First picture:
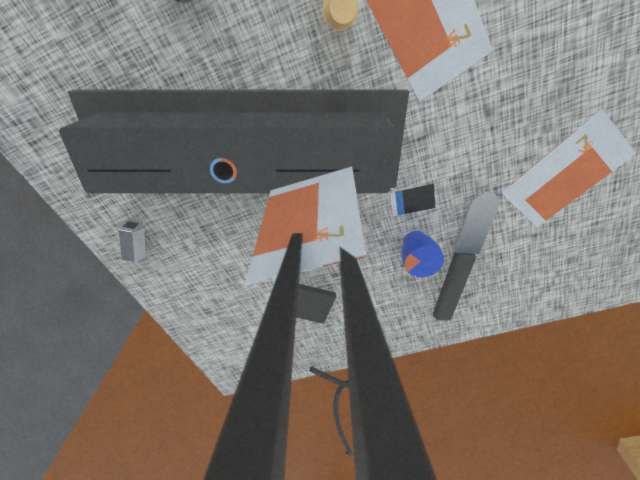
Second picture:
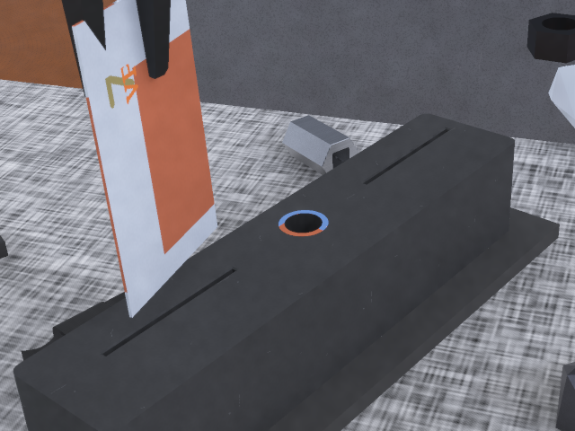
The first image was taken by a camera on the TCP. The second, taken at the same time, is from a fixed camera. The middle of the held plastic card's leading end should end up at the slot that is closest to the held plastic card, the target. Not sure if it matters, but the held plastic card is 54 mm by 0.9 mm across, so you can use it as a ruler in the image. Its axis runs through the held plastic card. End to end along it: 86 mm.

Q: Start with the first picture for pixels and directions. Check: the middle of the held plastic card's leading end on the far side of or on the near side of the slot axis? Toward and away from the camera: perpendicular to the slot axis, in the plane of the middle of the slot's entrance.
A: far side

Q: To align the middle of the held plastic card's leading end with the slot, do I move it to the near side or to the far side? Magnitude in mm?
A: near side, 1.2 mm

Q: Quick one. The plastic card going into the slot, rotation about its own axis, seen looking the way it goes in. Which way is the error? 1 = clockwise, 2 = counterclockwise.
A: 2

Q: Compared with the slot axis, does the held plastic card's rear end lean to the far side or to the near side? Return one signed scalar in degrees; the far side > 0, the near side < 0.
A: +3

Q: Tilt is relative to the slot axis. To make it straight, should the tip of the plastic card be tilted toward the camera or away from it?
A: The tip should be tilted 3° away from the camera.

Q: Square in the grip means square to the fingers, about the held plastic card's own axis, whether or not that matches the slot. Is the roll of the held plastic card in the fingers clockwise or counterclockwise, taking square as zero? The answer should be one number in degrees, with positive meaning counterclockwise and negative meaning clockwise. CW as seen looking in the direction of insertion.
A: +18

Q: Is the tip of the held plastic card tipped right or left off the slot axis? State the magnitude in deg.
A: right, 1°
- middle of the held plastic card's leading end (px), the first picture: (310, 179)
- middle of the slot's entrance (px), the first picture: (317, 170)
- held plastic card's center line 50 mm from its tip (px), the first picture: (307, 223)
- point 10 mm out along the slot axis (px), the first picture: (317, 176)
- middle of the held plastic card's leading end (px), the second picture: (176, 269)
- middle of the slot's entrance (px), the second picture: (172, 308)
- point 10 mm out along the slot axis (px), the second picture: (168, 282)
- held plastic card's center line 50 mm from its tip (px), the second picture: (151, 118)
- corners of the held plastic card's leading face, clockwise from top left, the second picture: (213, 229), (215, 229), (134, 315), (132, 315)
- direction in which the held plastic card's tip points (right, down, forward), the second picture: [0.09, 0.88, 0.47]
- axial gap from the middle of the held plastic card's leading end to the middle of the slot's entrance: 11.8 mm
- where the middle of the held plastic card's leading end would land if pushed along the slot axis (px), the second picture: (181, 300)
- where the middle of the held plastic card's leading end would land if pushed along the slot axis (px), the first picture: (310, 172)
